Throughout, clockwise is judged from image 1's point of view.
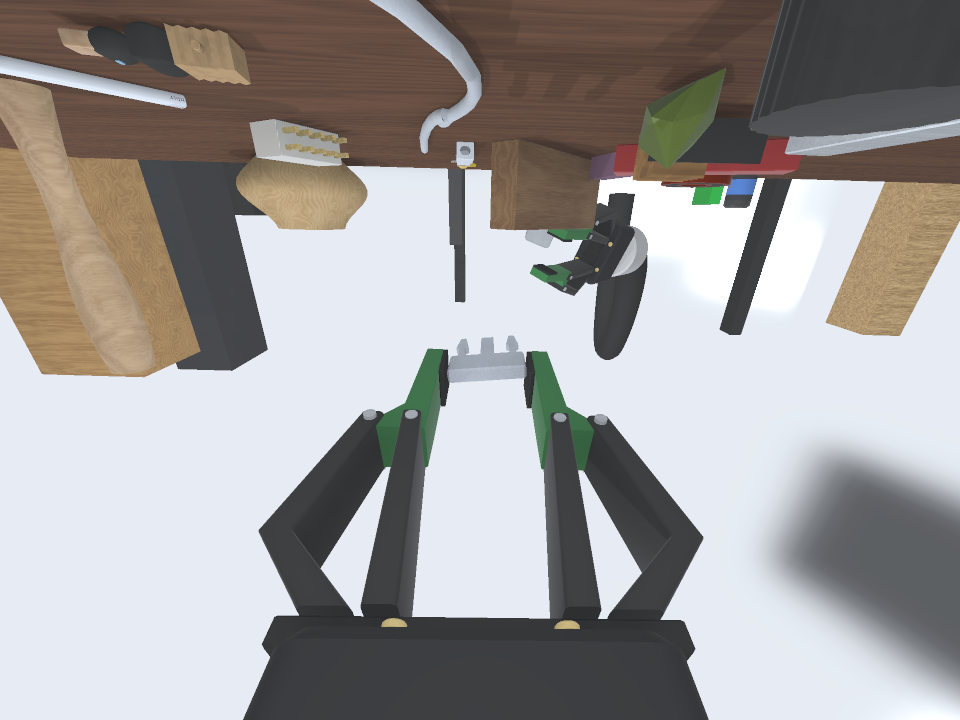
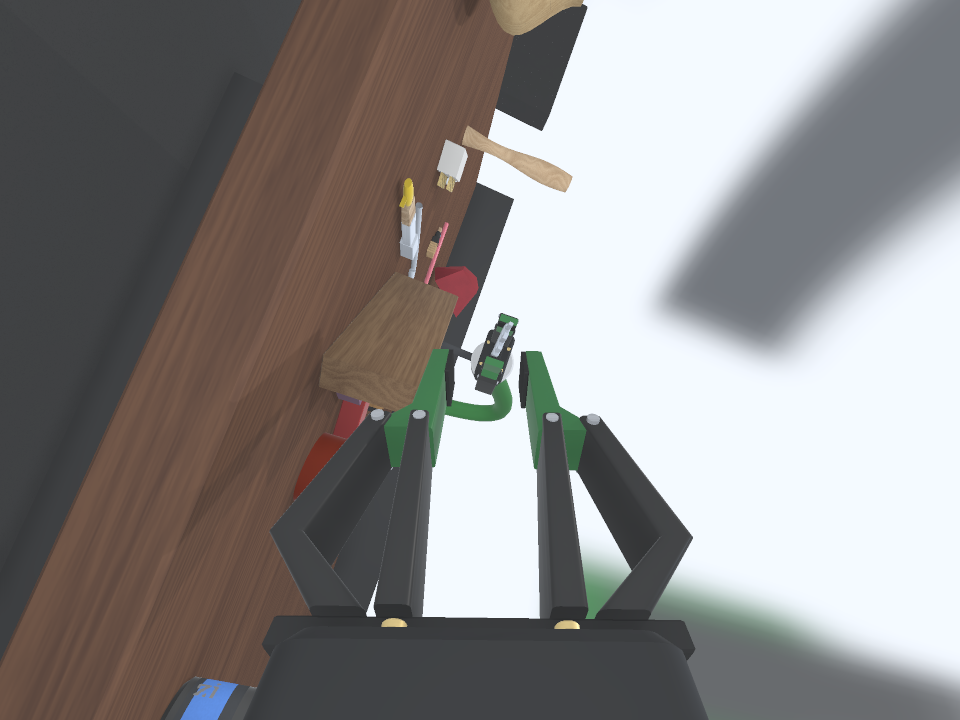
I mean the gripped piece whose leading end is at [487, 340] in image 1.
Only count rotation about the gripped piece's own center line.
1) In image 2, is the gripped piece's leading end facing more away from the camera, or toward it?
Toward

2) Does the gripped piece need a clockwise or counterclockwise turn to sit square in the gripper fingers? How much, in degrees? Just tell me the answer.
Clockwise, 6°

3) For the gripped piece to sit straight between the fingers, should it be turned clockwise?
Yes
